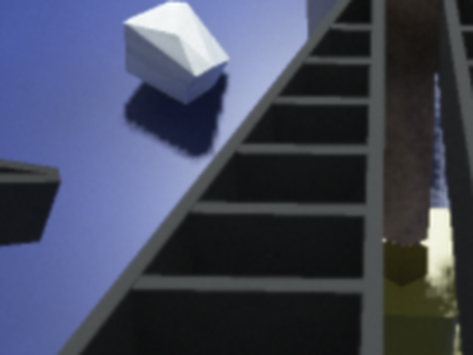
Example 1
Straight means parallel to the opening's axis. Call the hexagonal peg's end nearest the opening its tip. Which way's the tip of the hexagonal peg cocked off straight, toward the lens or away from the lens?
Toward

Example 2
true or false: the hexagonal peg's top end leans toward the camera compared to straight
false

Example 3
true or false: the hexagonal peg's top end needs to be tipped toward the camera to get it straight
true
